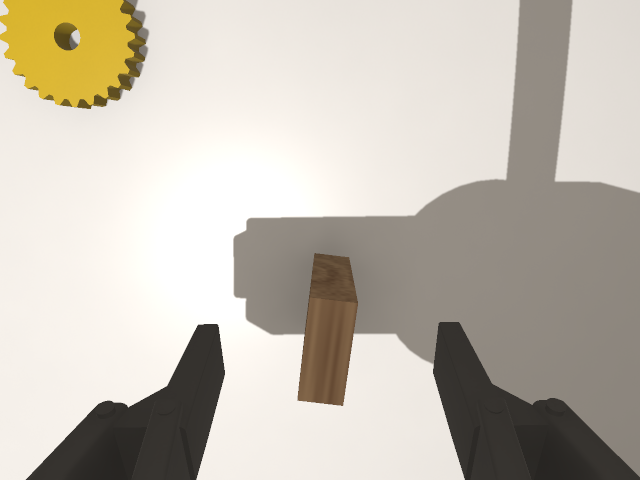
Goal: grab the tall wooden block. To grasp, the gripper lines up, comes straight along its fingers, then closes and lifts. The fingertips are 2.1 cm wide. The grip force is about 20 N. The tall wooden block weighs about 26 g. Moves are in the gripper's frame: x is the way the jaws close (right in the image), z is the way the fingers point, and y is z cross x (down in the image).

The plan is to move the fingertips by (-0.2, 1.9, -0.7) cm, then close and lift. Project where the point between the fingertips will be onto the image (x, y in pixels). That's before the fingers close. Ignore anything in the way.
(324, 408)

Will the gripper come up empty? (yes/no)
yes
